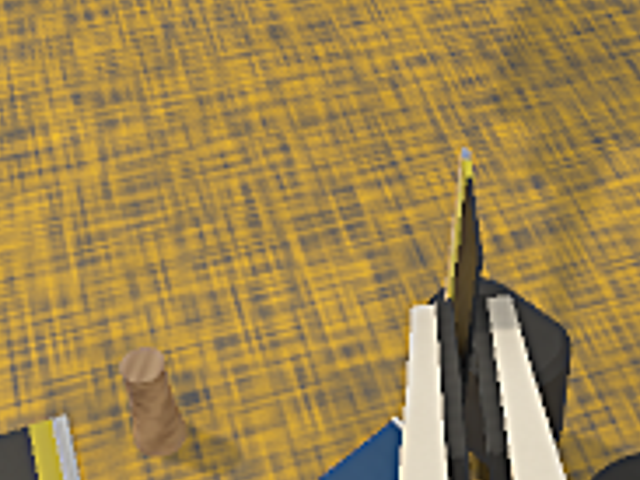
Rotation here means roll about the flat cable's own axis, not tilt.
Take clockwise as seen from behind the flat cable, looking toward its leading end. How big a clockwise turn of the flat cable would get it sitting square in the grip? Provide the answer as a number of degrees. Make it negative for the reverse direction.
-11
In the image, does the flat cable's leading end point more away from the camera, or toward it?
Away
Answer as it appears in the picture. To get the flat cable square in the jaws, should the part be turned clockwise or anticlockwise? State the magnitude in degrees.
Anticlockwise, 11°
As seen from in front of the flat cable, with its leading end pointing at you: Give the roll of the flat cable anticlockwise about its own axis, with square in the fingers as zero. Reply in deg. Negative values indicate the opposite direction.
11
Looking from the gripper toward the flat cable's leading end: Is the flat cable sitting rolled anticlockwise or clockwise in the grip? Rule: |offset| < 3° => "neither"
Clockwise
